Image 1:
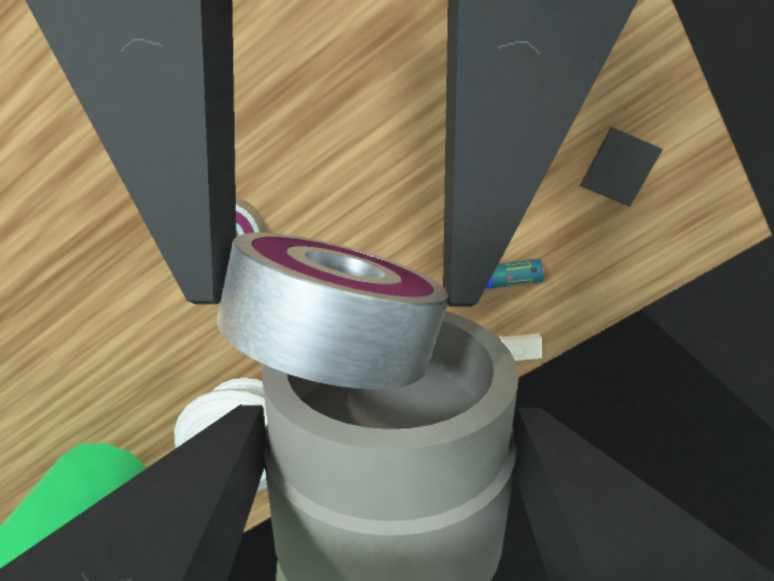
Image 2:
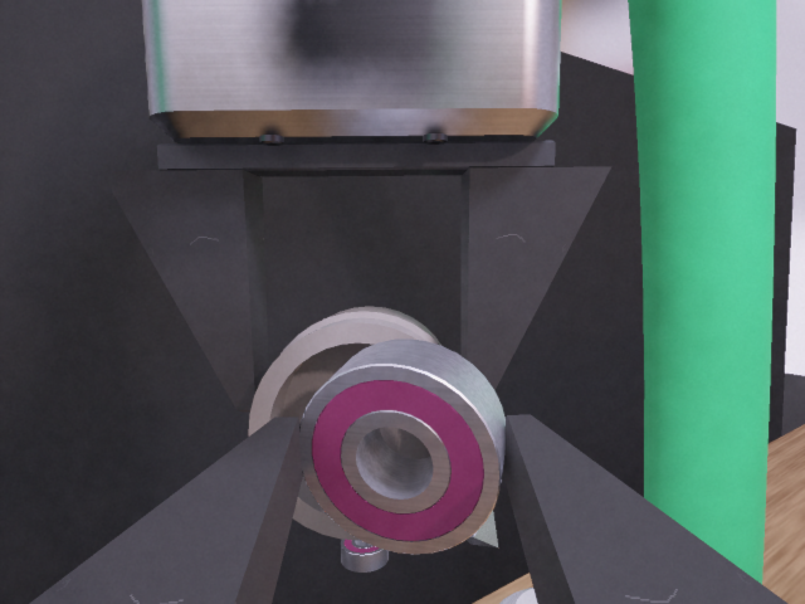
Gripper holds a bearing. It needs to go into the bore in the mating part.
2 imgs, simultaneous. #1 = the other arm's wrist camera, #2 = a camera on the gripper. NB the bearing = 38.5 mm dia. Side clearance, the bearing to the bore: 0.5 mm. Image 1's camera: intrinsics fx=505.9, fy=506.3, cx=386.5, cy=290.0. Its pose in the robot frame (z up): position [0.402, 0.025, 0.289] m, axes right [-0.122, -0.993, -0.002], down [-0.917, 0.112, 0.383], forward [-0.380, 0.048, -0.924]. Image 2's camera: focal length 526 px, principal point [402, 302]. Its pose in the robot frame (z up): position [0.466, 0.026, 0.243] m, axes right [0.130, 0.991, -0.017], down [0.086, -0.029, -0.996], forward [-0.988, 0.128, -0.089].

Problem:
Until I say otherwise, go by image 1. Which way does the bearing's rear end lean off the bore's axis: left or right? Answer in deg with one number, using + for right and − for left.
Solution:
+16
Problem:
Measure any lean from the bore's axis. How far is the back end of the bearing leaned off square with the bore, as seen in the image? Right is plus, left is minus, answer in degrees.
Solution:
16°
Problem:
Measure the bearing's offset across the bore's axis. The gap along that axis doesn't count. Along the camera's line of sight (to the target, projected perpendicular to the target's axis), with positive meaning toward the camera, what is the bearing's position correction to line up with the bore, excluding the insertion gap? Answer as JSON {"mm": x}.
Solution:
{"mm": -2.0}
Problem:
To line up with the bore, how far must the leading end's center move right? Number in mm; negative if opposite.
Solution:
+11.9
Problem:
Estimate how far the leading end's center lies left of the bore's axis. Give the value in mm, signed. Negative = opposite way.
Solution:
+11.9
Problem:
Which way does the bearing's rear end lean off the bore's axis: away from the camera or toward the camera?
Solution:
away
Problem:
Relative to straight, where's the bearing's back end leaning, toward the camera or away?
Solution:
It's leaning away from the camera.
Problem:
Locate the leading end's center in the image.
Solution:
[325, 337]
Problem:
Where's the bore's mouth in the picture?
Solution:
[390, 360]
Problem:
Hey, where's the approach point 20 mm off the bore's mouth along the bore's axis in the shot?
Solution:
[390, 264]
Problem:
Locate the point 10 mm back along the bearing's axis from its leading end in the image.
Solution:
[339, 286]
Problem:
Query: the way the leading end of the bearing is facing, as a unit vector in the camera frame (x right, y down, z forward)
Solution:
[-0.27, 0.94, 0.22]
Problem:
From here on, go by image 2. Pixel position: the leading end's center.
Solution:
[412, 427]
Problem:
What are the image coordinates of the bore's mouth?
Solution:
[358, 432]
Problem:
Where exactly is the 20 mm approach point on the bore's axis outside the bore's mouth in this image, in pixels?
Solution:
[349, 463]
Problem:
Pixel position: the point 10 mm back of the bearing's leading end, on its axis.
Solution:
[400, 452]
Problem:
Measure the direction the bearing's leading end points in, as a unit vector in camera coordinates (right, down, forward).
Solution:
[0.26, -0.24, 0.94]
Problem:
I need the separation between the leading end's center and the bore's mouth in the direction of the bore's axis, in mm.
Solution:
6.5
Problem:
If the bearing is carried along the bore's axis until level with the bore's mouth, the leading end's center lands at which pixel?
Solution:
[412, 419]
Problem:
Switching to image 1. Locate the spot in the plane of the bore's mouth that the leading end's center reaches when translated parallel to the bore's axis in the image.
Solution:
[327, 367]
